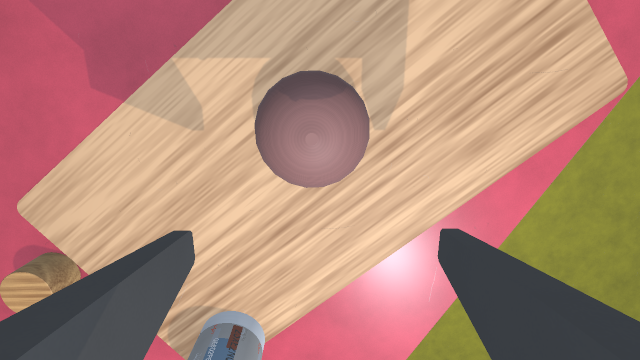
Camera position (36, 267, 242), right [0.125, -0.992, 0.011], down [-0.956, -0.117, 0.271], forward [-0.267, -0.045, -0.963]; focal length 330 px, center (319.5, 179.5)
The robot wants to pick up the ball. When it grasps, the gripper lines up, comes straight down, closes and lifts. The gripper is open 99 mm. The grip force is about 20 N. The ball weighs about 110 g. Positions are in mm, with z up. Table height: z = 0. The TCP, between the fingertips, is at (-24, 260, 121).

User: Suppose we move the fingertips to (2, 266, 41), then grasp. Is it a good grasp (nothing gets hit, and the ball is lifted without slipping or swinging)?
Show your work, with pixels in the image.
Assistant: Open fingertips: (230, 145) and (392, 144)
Their height above the table: 41 mm
Way in: clear.
The fingers overlap it by 30 mm from their tips.
Width at the pads: 68 mm
Once gripped, the pads press on it about 10° from head-on.
Weight: about 110 g
Center of mass: (312, 130), 8 mm horizontally from the middle of where it's gripped
The pads can hold that.
Answer: Yes.

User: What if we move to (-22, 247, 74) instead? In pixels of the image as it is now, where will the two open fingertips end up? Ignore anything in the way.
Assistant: (248, 204) and (432, 203)

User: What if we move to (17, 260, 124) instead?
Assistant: (193, 144) and (467, 143)

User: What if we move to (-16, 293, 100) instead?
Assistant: (134, 200) and (354, 199)

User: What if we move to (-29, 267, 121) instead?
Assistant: (174, 253) and (417, 251)

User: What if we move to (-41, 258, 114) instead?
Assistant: (201, 273) and (428, 271)

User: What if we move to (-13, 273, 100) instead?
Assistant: (180, 197) and (400, 196)

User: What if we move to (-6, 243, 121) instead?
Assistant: (238, 207) and (491, 205)

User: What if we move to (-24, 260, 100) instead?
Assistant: (209, 223) and (423, 221)
